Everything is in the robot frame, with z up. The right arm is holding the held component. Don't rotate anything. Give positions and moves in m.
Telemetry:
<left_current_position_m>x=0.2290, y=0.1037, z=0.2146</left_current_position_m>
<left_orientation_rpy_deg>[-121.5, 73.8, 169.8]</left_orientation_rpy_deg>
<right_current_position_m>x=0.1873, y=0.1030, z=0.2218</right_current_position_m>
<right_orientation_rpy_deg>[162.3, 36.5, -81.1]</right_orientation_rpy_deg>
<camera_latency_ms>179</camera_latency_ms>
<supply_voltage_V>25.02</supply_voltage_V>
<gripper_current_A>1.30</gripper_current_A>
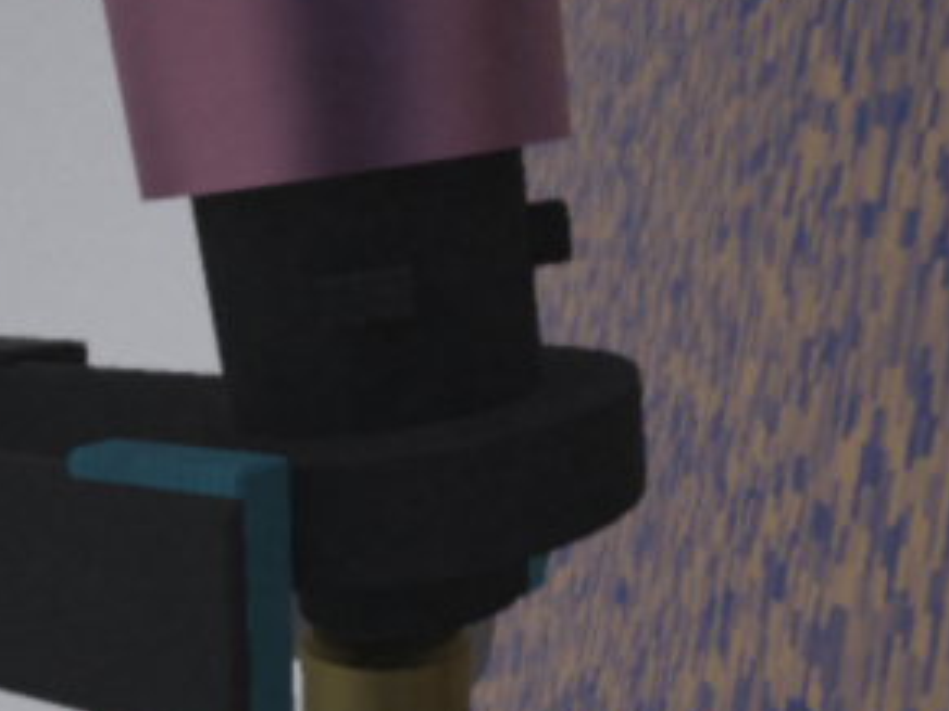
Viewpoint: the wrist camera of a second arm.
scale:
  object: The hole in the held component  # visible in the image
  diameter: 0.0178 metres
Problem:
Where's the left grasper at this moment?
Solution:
x=0.2290, y=0.1037, z=0.2146
